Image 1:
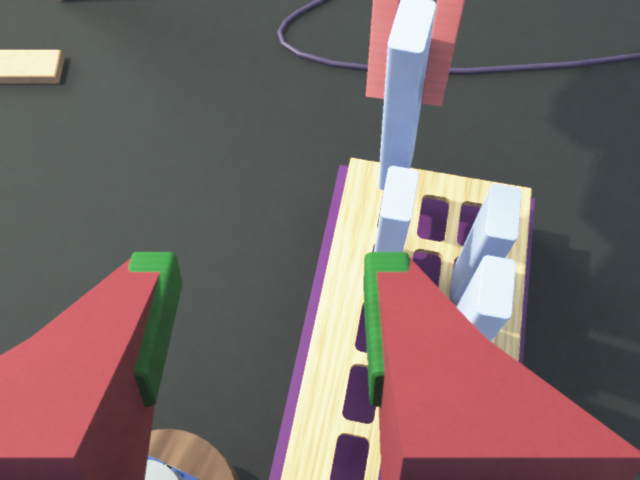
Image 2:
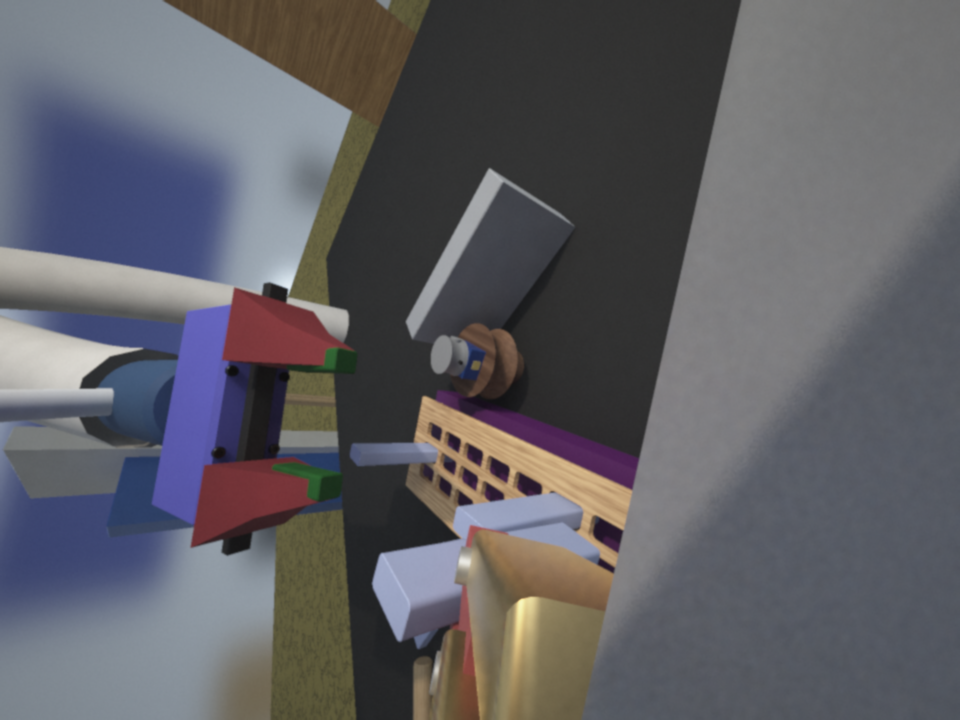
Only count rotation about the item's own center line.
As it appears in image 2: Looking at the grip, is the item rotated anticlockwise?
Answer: No
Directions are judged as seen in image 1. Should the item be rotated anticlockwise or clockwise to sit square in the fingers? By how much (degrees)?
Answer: 5° anticlockwise
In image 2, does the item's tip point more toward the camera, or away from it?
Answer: Away
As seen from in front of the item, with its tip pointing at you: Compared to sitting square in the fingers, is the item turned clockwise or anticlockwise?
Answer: Anticlockwise
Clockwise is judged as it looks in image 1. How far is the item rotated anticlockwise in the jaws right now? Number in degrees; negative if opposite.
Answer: -5
